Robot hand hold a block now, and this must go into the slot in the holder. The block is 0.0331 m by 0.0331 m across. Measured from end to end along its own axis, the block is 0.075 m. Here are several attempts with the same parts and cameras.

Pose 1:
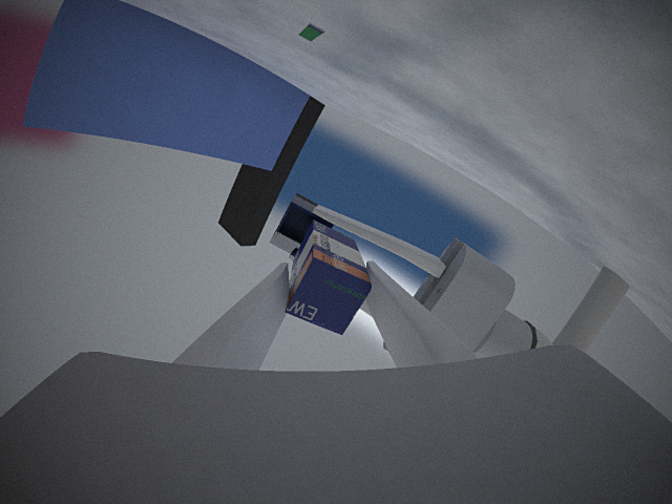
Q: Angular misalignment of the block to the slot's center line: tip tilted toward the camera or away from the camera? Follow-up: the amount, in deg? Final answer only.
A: 0 degrees
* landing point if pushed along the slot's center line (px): (323,239)
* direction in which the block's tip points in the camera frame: [-0.07, -0.34, 0.94]

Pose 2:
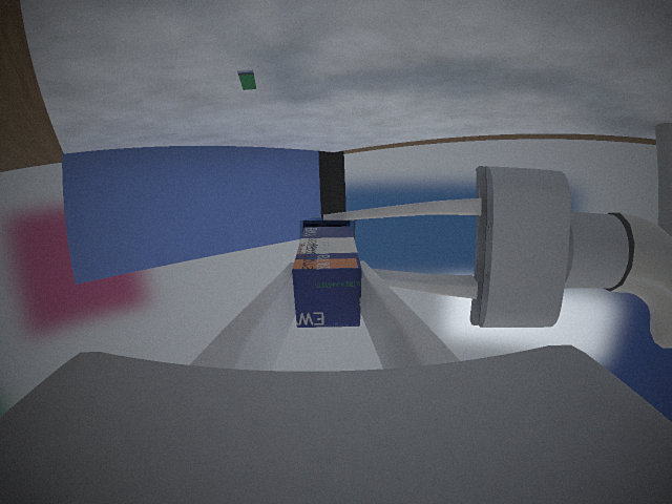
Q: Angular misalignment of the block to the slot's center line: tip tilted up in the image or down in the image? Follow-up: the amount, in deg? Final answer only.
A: up, 11 degrees
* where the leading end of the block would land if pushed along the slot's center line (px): (330,246)
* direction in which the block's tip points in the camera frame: [-0.02, -0.35, 0.94]

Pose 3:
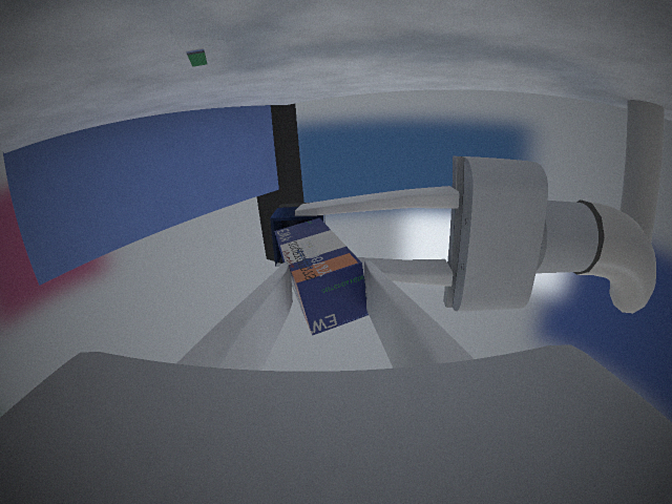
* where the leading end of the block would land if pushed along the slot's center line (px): (303,242)
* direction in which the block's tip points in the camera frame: [-0.32, -0.39, 0.86]
